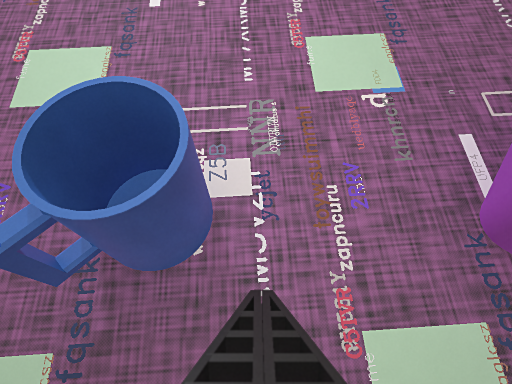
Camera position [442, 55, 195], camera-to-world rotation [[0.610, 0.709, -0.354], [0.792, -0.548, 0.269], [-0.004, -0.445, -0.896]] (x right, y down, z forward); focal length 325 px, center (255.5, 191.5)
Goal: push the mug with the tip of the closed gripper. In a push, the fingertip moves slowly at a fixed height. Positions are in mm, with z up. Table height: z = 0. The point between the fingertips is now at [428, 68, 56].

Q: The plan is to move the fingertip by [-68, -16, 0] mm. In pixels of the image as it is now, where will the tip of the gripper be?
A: [146, 202]

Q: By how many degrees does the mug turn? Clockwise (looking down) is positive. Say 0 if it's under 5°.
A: 0

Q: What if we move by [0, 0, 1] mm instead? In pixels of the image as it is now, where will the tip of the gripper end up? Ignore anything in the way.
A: [260, 301]

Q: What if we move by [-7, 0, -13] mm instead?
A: [251, 292]

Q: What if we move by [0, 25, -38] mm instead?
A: [297, 281]

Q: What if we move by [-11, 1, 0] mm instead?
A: [248, 277]

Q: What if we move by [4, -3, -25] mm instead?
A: [261, 318]

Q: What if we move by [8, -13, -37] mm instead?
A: [249, 343]
